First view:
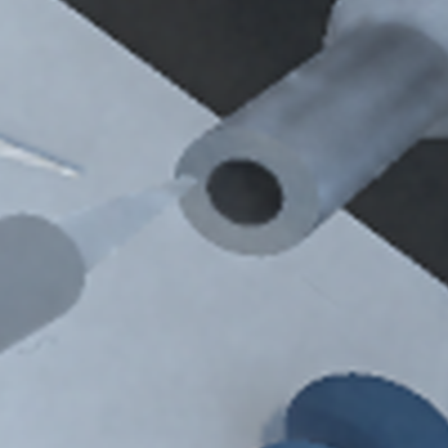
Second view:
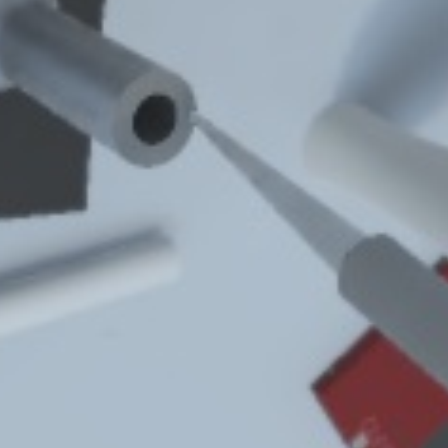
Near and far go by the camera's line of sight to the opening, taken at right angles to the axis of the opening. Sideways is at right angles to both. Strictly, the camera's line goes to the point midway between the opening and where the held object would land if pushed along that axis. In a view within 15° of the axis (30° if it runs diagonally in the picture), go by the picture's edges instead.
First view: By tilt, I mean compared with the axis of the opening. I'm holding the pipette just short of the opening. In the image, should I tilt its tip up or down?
Up

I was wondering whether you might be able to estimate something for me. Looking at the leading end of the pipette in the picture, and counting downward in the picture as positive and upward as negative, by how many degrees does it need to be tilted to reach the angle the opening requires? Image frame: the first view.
-10°

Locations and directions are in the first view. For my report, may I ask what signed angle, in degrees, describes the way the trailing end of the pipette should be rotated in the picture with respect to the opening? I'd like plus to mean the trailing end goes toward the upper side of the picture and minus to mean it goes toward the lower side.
-10°

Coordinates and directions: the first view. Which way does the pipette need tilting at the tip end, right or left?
Right

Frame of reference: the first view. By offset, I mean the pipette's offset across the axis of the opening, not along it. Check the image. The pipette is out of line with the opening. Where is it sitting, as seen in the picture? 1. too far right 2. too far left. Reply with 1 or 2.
2

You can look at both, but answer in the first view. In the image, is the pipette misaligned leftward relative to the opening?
Yes
